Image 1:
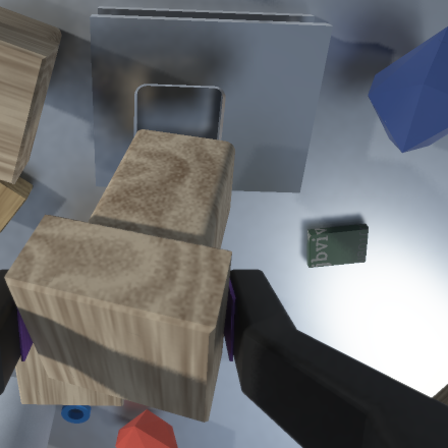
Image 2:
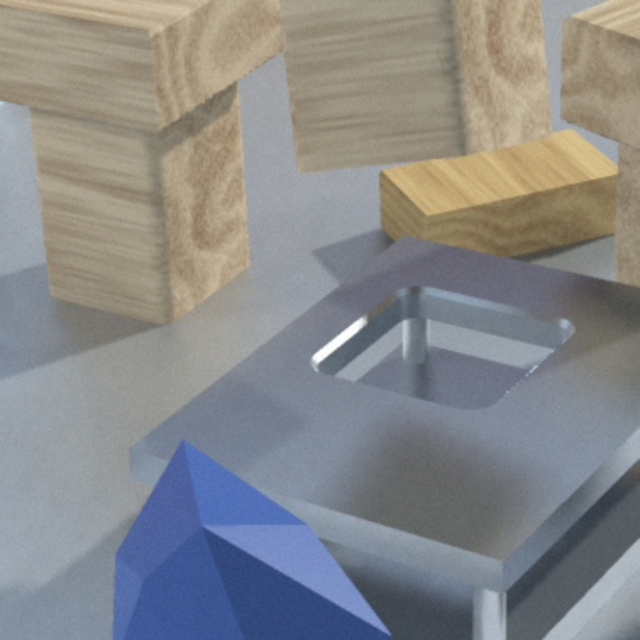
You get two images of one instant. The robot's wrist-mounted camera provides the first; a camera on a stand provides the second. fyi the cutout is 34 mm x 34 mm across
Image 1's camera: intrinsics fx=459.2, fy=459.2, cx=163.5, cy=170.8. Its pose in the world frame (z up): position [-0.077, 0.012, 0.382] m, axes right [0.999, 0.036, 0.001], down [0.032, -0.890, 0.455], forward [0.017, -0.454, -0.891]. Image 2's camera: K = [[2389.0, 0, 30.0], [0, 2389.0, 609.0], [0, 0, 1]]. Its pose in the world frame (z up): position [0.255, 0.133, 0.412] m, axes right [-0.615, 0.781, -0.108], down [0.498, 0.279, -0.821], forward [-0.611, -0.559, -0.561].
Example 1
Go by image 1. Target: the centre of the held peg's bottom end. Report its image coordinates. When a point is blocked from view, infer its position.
(184, 173)

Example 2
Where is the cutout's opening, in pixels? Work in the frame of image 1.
(178, 128)

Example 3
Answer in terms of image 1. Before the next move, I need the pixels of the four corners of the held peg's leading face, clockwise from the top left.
(134, 128), (235, 142), (229, 215), (141, 199)

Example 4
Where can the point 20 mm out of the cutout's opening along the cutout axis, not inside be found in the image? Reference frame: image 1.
(179, 148)

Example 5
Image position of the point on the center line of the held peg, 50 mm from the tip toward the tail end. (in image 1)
(137, 298)

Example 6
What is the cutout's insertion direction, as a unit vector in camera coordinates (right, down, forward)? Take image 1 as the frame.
[0.00, -0.45, 0.89]

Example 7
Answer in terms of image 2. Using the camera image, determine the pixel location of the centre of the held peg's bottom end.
(425, 154)

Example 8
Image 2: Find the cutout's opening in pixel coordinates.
(442, 345)

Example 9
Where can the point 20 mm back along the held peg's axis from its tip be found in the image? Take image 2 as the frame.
(412, 32)

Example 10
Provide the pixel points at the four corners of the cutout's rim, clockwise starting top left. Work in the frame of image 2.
(307, 365), (408, 285), (576, 324), (480, 411)

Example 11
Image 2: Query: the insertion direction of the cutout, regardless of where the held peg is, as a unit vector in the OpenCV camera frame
[0.11, 0.82, 0.56]

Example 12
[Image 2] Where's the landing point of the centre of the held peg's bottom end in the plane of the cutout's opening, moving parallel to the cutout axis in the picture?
(428, 345)

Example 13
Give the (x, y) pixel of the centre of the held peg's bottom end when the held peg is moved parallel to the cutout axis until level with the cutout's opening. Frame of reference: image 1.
(180, 133)

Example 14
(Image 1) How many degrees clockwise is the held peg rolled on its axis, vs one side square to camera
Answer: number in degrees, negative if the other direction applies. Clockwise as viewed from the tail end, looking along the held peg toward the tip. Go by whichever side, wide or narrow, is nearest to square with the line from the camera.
-15.6

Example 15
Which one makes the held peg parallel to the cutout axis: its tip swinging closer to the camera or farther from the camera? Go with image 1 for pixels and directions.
Farther

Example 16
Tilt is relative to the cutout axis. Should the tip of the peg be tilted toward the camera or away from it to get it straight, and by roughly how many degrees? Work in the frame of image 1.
Away from the camera, 13.4°

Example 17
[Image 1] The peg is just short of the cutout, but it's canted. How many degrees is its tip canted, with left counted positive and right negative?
-17.4°

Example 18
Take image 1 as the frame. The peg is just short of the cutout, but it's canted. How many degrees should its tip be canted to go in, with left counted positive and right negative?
+17.4°

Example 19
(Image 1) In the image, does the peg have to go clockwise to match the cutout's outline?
Yes.

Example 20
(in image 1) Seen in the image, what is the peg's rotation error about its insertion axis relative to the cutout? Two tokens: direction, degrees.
anticlockwise 2.1

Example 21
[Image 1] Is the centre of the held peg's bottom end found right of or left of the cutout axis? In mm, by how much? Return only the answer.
Right, 0.9 mm

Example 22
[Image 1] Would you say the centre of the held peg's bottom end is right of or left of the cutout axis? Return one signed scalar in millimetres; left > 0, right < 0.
-0.9

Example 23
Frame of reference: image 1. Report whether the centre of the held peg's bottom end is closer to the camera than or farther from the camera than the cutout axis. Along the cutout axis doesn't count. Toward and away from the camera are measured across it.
Farther

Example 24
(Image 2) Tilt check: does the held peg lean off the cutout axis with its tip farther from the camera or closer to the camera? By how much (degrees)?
Closer, 21.3°
